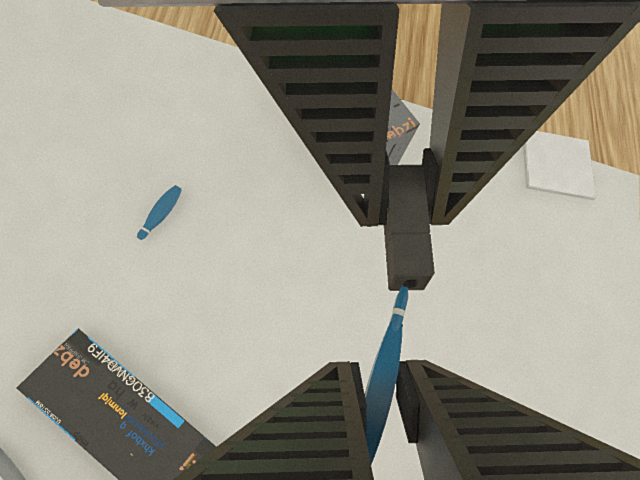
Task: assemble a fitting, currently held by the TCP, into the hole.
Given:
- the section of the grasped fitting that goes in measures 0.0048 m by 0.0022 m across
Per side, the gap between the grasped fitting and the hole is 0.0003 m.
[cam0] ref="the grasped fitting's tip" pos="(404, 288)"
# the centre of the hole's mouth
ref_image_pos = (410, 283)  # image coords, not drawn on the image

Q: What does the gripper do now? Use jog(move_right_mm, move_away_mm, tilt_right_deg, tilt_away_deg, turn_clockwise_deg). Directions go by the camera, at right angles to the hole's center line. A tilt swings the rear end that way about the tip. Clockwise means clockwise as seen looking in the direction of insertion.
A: jog(1.4, 1.1, 17, 3, 0)
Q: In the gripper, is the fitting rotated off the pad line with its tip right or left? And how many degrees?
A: right, 18°
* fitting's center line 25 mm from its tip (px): (372, 418)
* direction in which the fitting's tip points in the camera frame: [0.28, -0.89, 0.36]
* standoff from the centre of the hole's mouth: 1.3 mm
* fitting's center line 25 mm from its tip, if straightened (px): (415, 424)
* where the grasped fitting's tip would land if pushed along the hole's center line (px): (403, 282)
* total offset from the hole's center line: 1.8 mm
